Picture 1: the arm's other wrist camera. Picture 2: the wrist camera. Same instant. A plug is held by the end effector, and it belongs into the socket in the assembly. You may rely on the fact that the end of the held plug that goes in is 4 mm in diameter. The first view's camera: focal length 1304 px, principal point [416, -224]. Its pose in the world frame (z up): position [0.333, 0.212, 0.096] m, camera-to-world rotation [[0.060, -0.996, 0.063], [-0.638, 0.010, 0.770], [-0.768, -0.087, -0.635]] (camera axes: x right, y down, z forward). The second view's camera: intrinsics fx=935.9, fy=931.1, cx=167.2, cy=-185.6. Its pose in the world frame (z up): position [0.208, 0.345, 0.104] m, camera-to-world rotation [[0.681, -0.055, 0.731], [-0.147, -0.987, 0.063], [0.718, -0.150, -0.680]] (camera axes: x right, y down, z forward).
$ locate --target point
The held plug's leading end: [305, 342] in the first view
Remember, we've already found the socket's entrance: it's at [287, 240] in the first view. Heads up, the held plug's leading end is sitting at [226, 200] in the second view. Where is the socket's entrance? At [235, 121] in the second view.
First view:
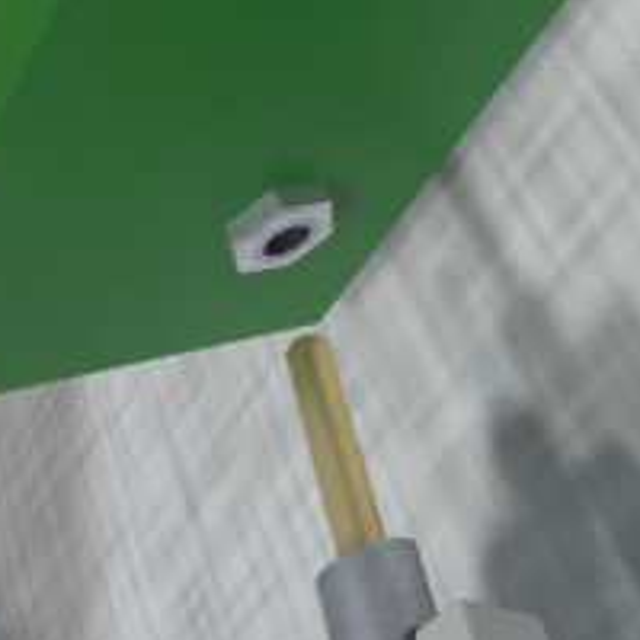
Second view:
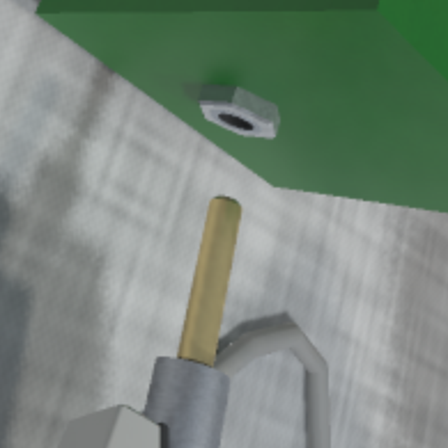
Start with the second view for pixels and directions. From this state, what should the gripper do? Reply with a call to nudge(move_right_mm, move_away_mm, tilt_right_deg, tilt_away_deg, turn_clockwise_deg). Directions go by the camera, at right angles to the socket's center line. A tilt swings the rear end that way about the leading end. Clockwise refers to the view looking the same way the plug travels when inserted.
nudge(-1.8, 1.7, -6, 6, 0)
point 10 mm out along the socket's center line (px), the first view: [330, 339]
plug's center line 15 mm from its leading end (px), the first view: [355, 522]
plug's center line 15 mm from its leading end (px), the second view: [199, 338]
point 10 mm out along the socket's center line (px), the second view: [211, 200]
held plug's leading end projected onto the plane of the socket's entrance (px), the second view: [250, 122]
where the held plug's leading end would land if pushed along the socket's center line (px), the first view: [264, 245]
